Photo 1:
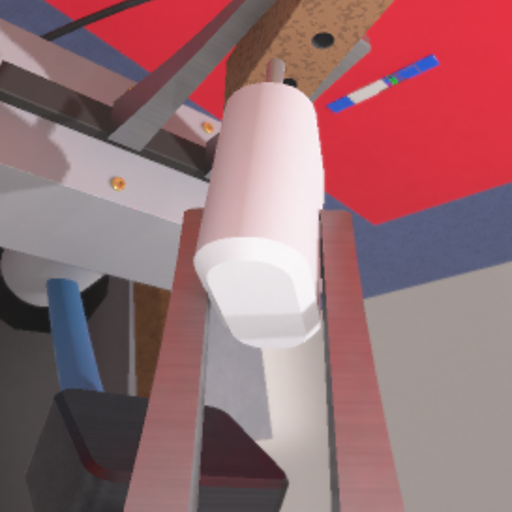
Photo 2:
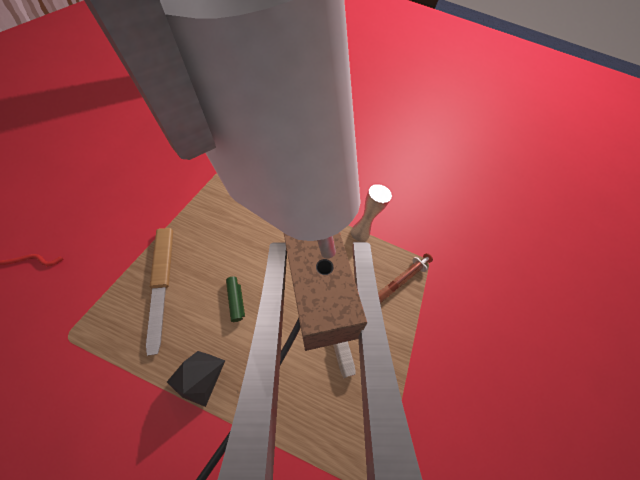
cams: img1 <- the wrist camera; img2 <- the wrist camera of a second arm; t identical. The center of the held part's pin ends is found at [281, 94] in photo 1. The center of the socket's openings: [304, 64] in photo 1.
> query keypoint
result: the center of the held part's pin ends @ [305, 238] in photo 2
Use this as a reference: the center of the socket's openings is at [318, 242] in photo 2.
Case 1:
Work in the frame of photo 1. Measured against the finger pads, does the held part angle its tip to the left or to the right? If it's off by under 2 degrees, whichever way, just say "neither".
Right
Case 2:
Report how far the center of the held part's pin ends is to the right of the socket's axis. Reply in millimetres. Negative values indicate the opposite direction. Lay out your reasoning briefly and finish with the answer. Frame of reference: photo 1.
Tip at [281, 94], socket at [304, 64]
Gap along the axis ≈ 9.7 mm
Pushed straight in, it lands at [281, 66]
Its miss has a component of 22.3 px to the left
Scale that way ≈ 3.74 px/mm
Offset = 22.3 / 3.74 = 6.0 mm
=> -6.0
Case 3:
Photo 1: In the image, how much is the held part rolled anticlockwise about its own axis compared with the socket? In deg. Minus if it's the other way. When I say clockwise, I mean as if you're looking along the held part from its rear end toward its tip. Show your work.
Across its tip, its midline runs from [274, 94] to [289, 93]
Matched to the socket, that would run from [274, 91] to [289, 97]
So it's rolled about 36° anticlockwise
=> +36
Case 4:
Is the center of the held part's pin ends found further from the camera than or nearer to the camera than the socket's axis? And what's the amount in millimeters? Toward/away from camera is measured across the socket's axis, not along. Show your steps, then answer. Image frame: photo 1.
Photo 1: tip at [281, 94], socket at [304, 64]
Photo 2: tip at [305, 238], socket at [318, 242]
Let g be the gap along the axis, d the offset away from photo 1's camera, and s the offset to the right in photo 1
s ≈ -6.0 mm
In photo 1 it looks 7.4 mm out along the axis: 0.73 g + 0.68 d + 0.02 s = 7.4
In photo 2 it looks 1.2 mm out along the axis: 0.51 g - 0.64 d + 0.58 s = 1.2
Solving: g = 9.8 mm, d = 0.5 mm
=> Further, 0.5 mm
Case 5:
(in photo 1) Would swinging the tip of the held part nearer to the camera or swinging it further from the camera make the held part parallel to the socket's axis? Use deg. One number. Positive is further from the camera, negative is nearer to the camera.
-11
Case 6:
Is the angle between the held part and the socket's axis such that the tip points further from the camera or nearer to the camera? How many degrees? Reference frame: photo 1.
Further, 11 degrees
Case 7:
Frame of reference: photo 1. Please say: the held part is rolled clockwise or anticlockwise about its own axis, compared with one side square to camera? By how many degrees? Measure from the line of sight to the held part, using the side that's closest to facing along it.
Anticlockwise, 13 degrees
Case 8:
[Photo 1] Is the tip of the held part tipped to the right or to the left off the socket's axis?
Right
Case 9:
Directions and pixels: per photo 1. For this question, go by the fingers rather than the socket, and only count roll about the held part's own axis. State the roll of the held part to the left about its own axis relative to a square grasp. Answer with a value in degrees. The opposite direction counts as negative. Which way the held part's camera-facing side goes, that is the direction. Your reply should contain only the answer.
+10
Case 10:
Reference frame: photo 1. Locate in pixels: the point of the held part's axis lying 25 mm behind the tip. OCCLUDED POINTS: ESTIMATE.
[274, 163]
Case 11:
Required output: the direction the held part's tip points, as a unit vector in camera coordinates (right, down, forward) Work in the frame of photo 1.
[0.09, -0.76, 0.64]
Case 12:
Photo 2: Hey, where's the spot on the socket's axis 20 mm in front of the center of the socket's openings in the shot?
[319, 206]
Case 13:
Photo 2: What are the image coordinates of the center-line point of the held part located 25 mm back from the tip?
[283, 175]
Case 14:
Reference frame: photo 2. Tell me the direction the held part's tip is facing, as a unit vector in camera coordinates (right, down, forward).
[0.17, 0.60, 0.79]
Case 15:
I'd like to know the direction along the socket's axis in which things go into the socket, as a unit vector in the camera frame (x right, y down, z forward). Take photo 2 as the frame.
[-0.01, 0.52, 0.85]
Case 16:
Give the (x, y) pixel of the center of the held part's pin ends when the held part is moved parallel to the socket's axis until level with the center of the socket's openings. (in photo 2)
[306, 253]
